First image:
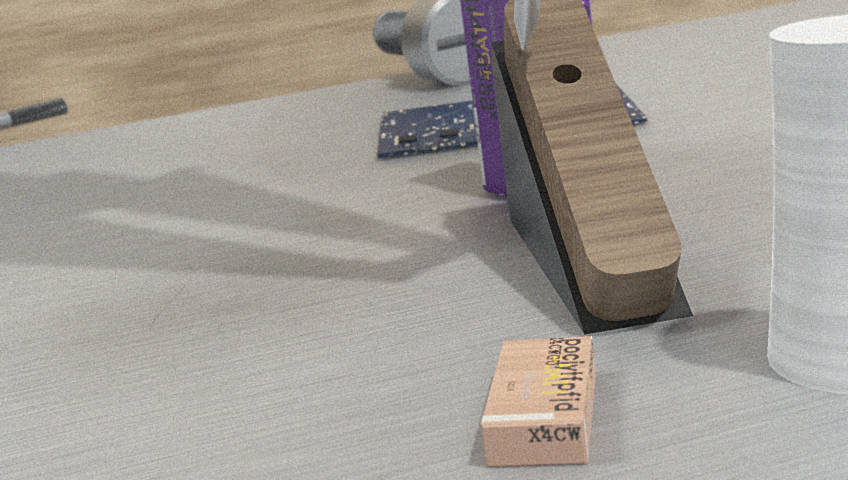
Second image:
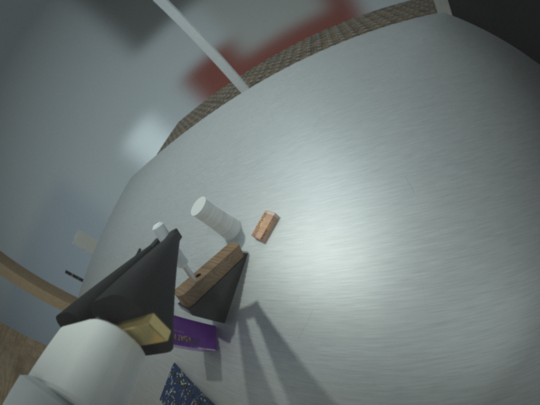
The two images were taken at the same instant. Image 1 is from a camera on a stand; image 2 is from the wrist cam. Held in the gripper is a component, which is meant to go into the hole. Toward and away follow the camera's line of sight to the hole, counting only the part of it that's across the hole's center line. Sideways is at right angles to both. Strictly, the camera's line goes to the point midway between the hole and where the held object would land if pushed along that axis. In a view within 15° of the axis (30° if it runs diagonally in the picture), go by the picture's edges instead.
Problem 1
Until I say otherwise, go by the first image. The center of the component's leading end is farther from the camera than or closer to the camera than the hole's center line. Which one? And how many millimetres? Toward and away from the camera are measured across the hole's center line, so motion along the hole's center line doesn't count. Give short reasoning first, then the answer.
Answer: The first image: leading end at (523, 49), hole at (567, 73)
The second image: leading end at (195, 281), hole at (198, 275)
Let g be the gap along the axis, d the offset away from the first image's camera, and s the offset to the right in the first image
s ≈ -9.6 mm
In the first image it looks 5.1 mm out along the axis: 0.75 g + 0.66 d + 0.02 s = 5.1
In the second image it looks -4.9 mm across the axis (right is positive): -0.99 d - 0.13 s = -4.9
Solving: g = 1.6 mm, d = 6.2 mm
Final answer: 6.2 mm farther
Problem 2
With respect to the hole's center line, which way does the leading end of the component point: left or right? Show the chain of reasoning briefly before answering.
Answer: Leading end at (523, 49)
10 mm back along its center line: (526, 11)
If it were straight, that would be at (523, 13)
The difference has a component of 2.8 px right
At about 4.68 px/mm, that's 2.8 / 4.68 = 0.6 mm
Its back end leans asin(0.6 / 10) = 3° that way, so its leading end points left
Final answer: left
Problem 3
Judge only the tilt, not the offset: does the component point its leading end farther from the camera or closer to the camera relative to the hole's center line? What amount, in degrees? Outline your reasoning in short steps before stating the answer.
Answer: If it were straight, the component would be seen about 50° from end-on
It's seen about 54° from end-on
Its back end leans 54 - 50 = 4° farther from the camera, so its leading end points closer to the camera
Final answer: 4 degrees closer
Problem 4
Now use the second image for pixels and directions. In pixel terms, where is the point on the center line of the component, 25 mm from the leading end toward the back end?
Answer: (180, 259)
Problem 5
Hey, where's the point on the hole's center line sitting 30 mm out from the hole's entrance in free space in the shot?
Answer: (183, 249)
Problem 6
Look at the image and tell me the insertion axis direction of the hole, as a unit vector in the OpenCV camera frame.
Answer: [0.34, 0.89, 0.30]
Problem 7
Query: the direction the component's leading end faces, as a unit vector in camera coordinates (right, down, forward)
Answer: [0.42, 0.86, 0.30]
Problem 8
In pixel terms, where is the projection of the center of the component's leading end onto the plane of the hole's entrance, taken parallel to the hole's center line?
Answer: (196, 282)
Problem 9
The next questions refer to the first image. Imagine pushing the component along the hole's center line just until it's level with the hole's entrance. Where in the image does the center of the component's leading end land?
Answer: (523, 54)
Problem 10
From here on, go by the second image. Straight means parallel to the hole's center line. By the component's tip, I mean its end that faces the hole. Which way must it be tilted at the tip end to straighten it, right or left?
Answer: left
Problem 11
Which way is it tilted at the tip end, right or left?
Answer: right
